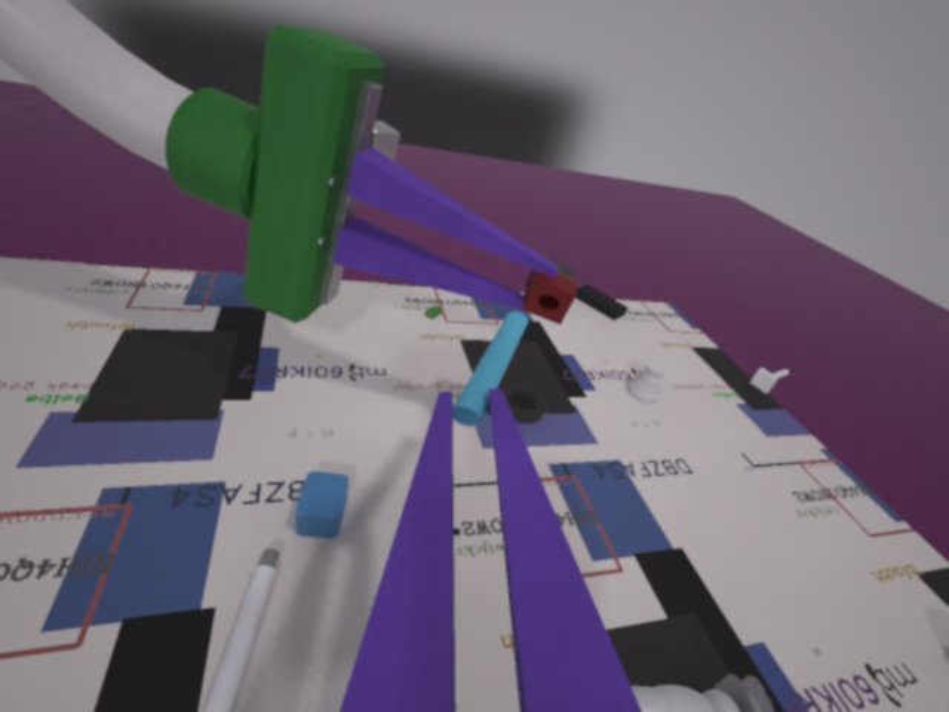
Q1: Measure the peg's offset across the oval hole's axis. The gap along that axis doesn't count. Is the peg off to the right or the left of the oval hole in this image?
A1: The left
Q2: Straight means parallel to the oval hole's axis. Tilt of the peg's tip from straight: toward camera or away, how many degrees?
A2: Away, 3°
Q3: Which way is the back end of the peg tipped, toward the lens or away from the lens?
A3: Toward the lens
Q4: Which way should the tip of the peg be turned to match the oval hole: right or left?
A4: Left
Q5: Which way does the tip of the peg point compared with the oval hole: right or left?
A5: Right
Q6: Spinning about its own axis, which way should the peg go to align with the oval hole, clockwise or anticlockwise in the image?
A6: It should go clockwise.
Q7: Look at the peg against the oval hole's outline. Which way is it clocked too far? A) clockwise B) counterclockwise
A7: B
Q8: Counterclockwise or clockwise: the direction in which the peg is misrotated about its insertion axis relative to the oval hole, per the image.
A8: counterclockwise
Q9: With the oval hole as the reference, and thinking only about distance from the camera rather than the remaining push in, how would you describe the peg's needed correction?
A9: Further from the camera
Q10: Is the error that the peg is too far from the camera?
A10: No
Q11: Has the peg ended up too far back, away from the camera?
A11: No
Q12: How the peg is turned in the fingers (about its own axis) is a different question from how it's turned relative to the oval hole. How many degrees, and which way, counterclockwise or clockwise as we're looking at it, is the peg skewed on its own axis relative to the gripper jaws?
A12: 13 degrees clockwise
